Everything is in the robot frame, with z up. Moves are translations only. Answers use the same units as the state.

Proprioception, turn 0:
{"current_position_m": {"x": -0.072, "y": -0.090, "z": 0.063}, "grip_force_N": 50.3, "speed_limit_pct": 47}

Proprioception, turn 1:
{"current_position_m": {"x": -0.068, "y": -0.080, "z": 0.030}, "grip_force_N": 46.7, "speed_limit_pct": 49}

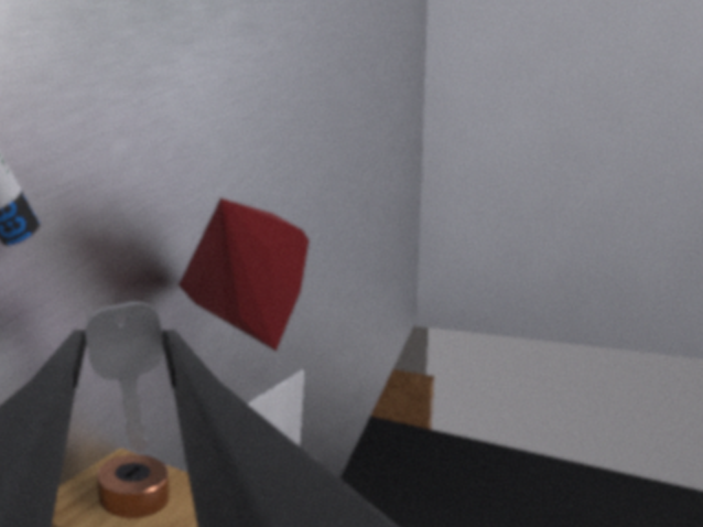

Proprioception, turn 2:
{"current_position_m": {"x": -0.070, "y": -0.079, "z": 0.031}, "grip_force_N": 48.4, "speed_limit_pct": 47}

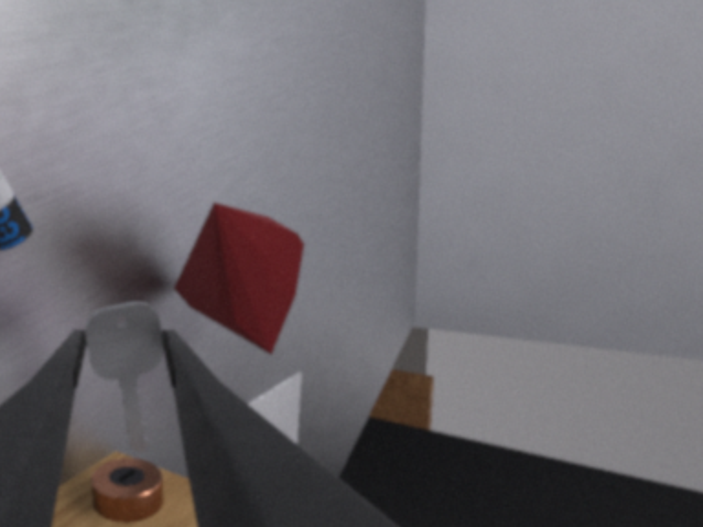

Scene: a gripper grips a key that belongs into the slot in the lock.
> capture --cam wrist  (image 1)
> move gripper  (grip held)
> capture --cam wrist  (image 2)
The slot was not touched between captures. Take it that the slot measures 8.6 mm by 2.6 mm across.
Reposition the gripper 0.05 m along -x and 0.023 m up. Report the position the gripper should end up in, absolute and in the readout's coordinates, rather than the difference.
{"x": -0.120, "y": -0.079, "z": 0.054}
